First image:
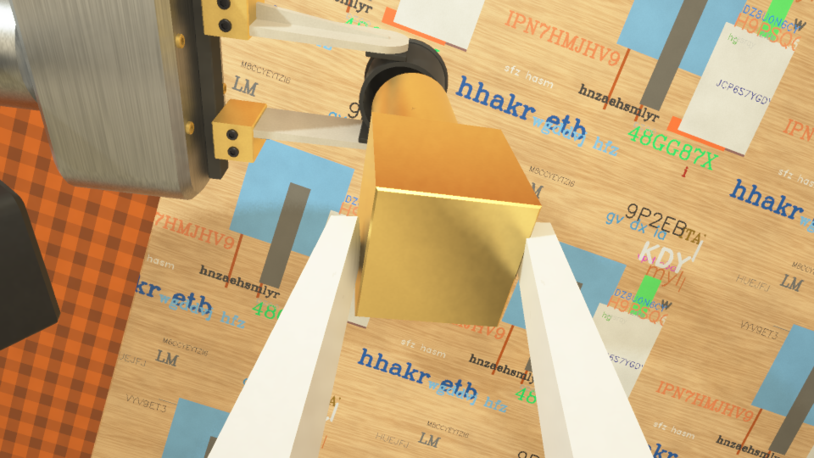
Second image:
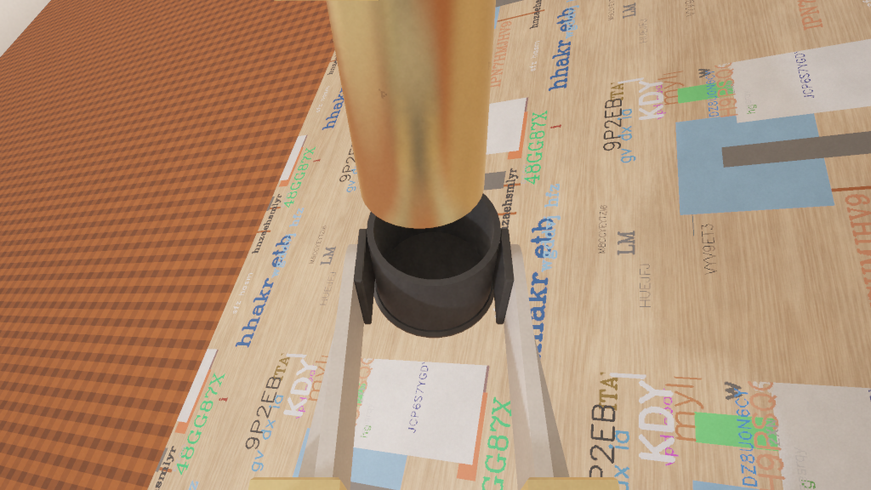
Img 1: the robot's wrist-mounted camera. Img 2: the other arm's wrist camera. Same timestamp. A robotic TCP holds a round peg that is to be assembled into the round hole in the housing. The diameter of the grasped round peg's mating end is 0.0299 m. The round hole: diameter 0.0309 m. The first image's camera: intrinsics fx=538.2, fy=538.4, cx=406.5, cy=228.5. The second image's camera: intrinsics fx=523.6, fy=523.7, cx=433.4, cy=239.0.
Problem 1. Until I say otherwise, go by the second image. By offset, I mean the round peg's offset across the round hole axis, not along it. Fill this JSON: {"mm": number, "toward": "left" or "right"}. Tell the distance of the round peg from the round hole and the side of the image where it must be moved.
{"mm": 3, "toward": "right"}
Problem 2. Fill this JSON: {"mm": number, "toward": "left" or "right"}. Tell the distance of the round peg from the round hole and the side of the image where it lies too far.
{"mm": 3, "toward": "left"}
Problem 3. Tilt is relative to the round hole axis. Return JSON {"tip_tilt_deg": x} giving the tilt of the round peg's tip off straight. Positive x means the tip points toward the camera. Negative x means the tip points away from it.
{"tip_tilt_deg": 8}
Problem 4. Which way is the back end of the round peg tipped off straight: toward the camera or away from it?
The back end is tipped away from the camera.
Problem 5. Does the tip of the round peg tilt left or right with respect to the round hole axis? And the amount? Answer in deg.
right, 1°
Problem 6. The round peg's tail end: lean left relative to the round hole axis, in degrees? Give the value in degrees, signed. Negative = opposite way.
1
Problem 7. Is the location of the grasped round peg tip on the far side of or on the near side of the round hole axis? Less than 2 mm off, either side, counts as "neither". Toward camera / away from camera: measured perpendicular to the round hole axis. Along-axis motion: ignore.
far side
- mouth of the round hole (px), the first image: [401, 104]
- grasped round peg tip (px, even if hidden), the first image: [410, 110]
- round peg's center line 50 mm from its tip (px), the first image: [423, 172]
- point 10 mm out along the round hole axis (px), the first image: [399, 114]
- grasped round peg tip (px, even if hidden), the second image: [422, 187]
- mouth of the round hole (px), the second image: [433, 226]
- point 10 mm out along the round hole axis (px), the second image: [433, 203]
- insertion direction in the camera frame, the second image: [0.00, 0.55, 0.84]
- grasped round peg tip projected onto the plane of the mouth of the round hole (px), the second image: [423, 213]
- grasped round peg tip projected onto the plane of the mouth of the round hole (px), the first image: [412, 99]
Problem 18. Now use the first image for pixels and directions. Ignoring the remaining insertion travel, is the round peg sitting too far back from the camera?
No.
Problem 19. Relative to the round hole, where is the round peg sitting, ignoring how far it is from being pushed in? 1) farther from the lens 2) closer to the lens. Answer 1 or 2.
2
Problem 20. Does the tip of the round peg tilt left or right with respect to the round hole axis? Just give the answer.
left
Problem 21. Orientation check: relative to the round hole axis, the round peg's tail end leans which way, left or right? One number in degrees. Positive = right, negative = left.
8
